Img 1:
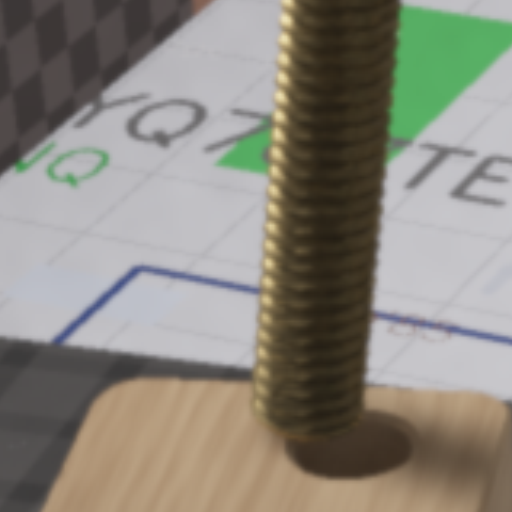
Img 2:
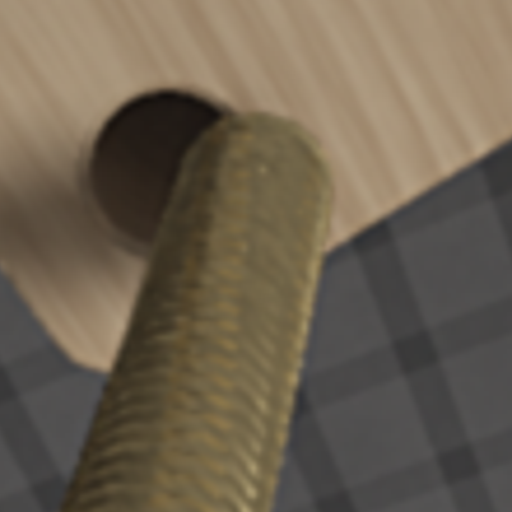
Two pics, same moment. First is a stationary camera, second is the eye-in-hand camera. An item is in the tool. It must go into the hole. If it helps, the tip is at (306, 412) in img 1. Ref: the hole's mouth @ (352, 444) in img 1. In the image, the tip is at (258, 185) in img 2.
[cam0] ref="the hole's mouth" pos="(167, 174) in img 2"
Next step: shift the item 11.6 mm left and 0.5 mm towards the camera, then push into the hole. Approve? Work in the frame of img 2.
No. Swing the item's back end 6.8 degrees right and 5.2 degrees towards the camera, pivoting on its tip. Then make that move, and slide it straight in.
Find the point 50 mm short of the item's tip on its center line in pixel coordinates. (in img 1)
(328, 156)
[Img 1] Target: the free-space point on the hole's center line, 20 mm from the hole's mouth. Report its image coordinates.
(344, 342)
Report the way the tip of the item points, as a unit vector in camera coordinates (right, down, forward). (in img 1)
[-0.10, 0.85, 0.52]
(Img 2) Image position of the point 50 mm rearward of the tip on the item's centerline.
(201, 386)
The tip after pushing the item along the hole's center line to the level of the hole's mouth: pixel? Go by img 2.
(258, 181)
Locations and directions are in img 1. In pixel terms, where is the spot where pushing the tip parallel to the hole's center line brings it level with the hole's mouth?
(307, 420)
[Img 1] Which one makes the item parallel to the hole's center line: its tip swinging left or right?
Right
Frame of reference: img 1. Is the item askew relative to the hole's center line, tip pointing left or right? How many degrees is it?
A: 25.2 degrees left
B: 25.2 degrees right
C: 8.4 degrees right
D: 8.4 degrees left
D
